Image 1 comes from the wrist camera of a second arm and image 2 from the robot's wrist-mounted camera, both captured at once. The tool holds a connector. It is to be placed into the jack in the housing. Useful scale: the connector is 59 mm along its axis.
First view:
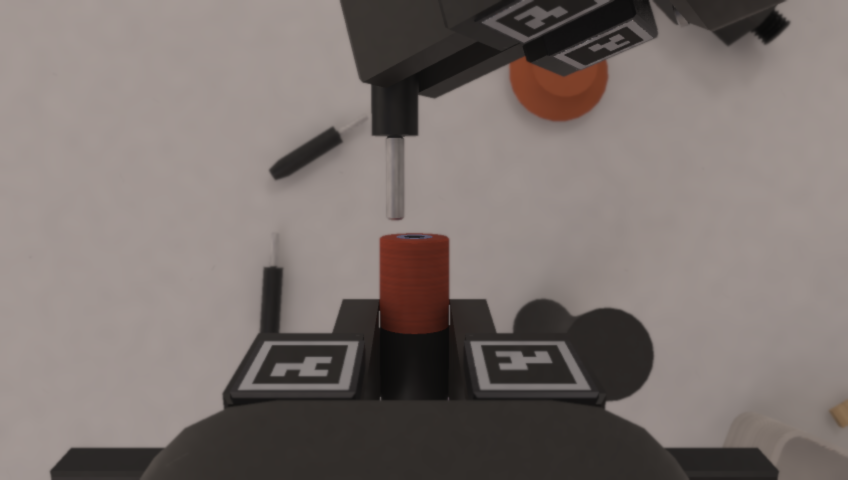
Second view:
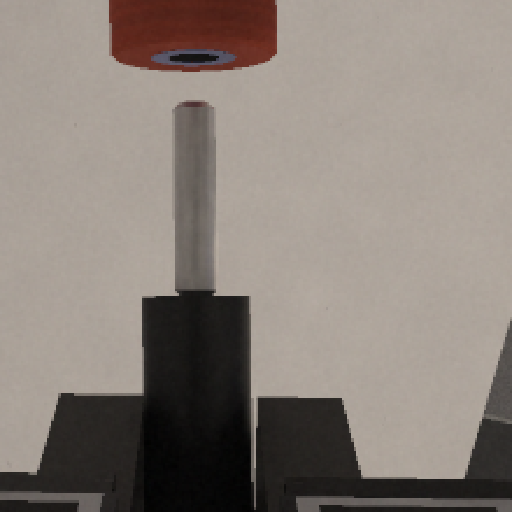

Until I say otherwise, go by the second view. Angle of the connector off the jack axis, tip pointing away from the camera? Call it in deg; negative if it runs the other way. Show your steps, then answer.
If it were straight, the connector would be seen about 81° from end-on
It's seen about 81° from end-on
Its tail end leans 81 - 81 = 0°
Final answer: 0

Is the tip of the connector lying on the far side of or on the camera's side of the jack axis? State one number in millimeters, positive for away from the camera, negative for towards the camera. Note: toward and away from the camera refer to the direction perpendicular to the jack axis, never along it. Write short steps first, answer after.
The second view: tip at [194, 103], jack at [193, 57]
The first view: tip at [395, 219], jack at [414, 236]
Let g be the gap along the axis, d the offset away from the second view's camera, and s the offset to the right in the second view
s ≈ 0.0 mm
In the second view it looks 4.3 mm out along the axis: 0.98 g + 0.19 d = 4.3
In the first view it looks -4.2 mm across the axis (right is positive): -0.82 d - 0.57 s = -4.2
Solving: g = 3.4 mm, d = 5.1 mm
Final answer: 5.1
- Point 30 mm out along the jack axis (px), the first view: [414, 92]
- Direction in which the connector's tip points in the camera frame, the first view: [0.00, 0.99, 0.12]
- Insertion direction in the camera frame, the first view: [0.00, 0.99, 0.12]
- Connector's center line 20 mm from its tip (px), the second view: [196, 317]
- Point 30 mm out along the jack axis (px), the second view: [197, 392]
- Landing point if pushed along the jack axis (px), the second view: [193, 67]
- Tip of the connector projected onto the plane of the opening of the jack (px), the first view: [395, 235]
